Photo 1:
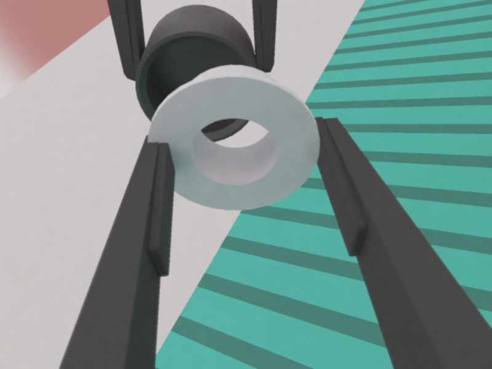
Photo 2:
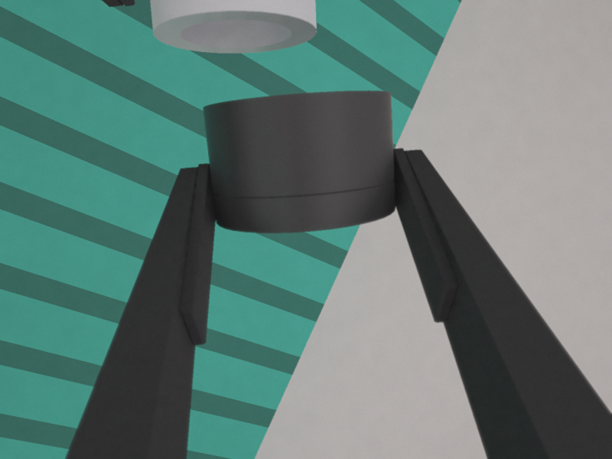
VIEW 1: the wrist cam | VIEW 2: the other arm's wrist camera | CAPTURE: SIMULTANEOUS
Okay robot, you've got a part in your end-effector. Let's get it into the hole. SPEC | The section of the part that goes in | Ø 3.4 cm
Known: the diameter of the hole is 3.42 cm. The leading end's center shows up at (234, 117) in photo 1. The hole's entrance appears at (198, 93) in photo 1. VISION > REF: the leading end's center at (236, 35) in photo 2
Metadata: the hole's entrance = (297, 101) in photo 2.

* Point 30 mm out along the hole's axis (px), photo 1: (192, 148)
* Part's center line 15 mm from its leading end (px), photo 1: (234, 149)
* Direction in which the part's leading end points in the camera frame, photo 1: [-0.01, -0.71, 0.71]
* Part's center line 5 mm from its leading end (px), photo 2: (235, 10)
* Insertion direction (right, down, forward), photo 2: [0.08, 0.98, 0.20]
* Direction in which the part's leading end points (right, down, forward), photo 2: [0.05, 0.99, 0.16]
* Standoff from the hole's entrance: 15 mm
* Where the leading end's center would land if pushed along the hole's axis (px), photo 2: (243, 106)
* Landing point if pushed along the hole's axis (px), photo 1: (233, 93)
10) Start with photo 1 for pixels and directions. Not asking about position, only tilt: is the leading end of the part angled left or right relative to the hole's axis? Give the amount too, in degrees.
Right, 2°
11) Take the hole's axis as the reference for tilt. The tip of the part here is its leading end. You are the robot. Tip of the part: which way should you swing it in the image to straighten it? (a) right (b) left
b
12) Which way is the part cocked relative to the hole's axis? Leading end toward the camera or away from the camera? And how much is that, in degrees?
Toward, 2°
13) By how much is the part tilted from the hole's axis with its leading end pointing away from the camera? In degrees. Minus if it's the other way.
-2
